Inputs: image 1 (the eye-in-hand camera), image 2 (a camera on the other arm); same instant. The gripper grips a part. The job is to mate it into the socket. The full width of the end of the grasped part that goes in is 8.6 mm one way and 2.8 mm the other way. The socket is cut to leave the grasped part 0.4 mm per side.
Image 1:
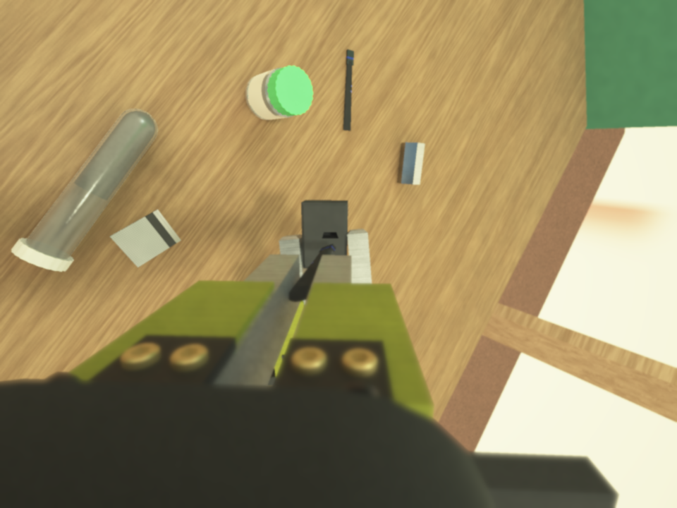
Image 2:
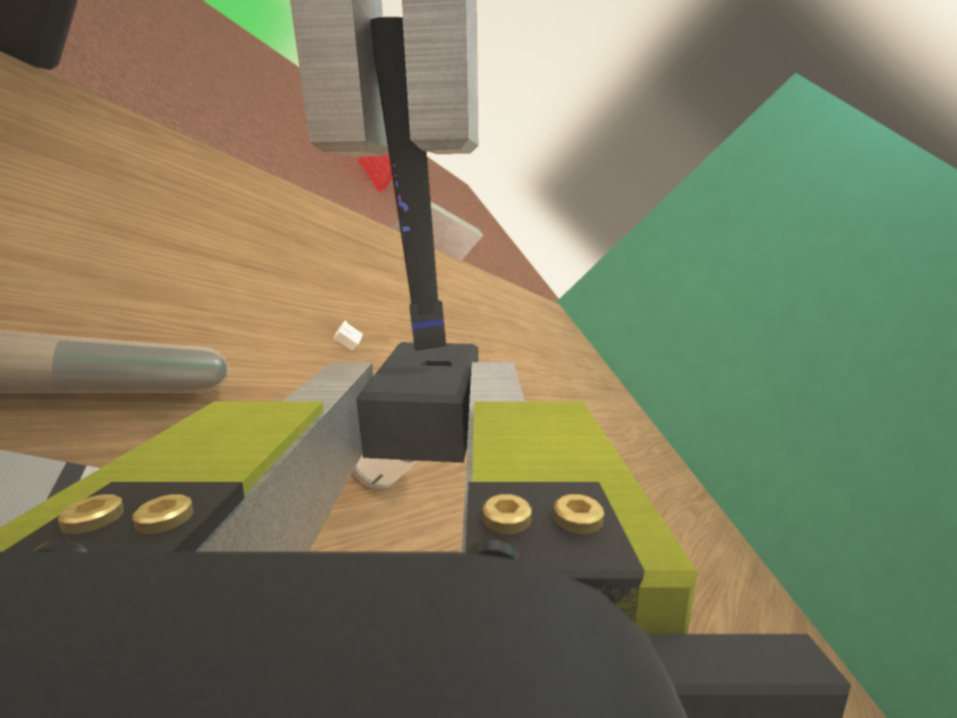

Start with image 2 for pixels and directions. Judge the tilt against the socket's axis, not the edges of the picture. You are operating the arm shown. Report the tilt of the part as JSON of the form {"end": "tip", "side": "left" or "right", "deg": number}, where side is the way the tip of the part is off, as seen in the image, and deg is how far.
{"end": "tip", "side": "right", "deg": 2.9}
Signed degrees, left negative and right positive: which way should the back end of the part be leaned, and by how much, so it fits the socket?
+2.9°
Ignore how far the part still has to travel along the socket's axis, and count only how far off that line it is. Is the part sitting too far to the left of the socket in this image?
Yes
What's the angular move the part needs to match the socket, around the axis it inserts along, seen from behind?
21.1 degrees clockwise
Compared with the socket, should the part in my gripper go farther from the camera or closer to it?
It should go farther from the camera.
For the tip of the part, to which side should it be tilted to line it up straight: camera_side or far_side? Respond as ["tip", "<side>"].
["tip", "far_side"]
